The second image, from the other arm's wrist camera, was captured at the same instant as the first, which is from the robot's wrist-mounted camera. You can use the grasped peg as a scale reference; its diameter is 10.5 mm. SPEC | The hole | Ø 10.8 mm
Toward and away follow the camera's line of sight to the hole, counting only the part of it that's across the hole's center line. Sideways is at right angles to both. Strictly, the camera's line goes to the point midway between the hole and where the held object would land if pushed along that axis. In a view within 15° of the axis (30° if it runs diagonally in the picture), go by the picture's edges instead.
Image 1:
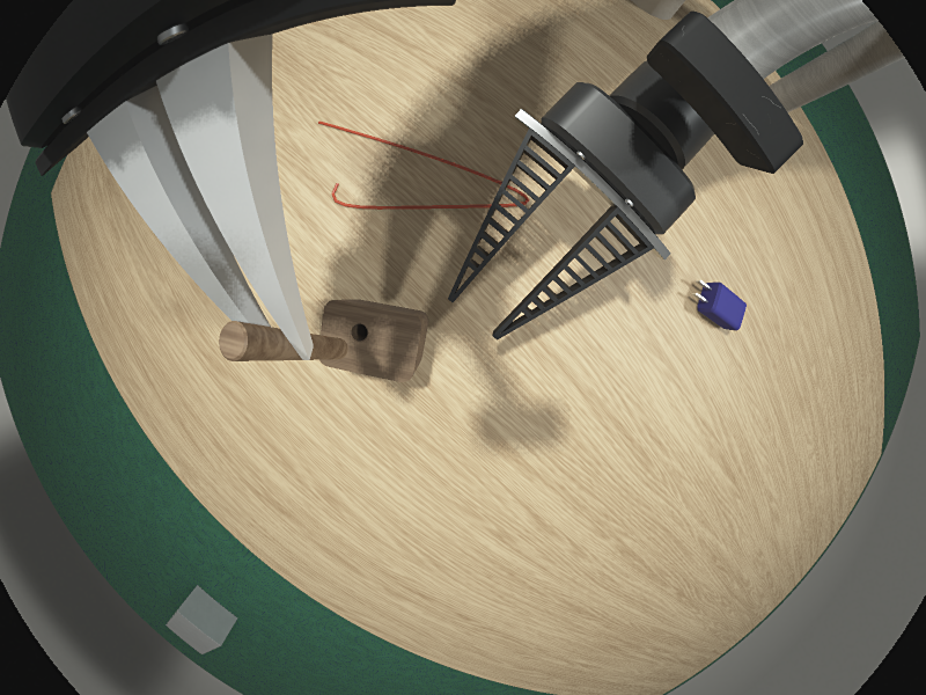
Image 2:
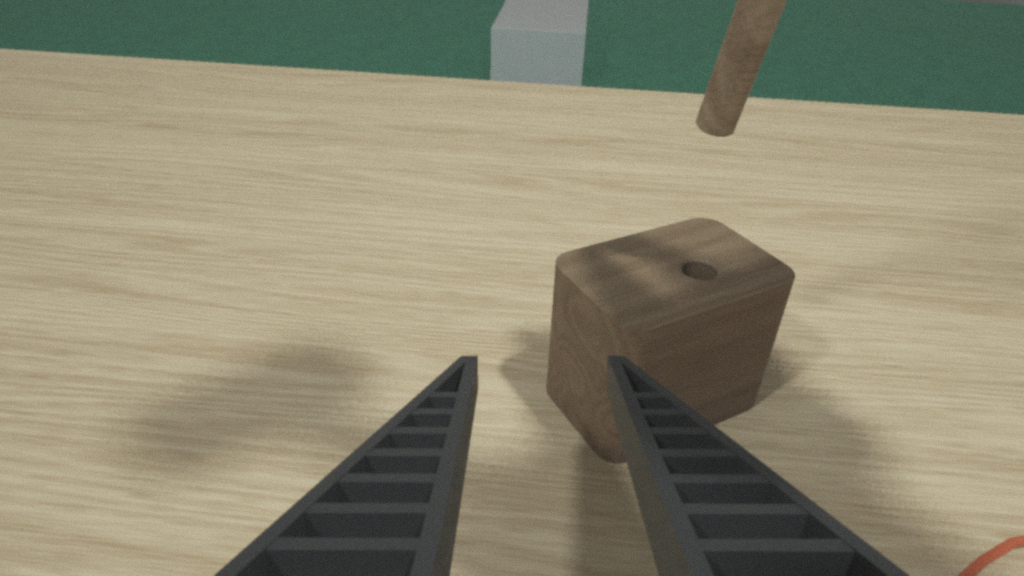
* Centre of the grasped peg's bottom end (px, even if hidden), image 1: [338, 348]
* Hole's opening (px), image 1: [358, 332]
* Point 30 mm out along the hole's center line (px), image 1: [342, 338]
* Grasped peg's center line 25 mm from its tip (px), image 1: [318, 347]
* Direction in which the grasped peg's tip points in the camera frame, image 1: [-0.04, 0.04, 1.00]
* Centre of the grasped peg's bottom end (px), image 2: [714, 128]
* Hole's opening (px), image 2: [700, 268]
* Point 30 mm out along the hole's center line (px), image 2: [720, 177]
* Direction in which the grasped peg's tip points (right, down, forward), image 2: [-0.14, 0.72, 0.68]
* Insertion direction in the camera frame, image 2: [-0.03, 0.82, 0.57]
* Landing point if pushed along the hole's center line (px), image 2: [685, 266]
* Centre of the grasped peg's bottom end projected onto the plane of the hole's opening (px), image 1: [362, 338]

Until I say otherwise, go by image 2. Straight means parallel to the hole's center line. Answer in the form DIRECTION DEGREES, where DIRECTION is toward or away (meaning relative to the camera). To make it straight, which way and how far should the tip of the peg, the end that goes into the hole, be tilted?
toward 6

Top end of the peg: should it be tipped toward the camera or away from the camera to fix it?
away

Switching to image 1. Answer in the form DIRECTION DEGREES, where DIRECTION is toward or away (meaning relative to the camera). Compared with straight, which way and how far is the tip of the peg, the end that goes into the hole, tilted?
away 4
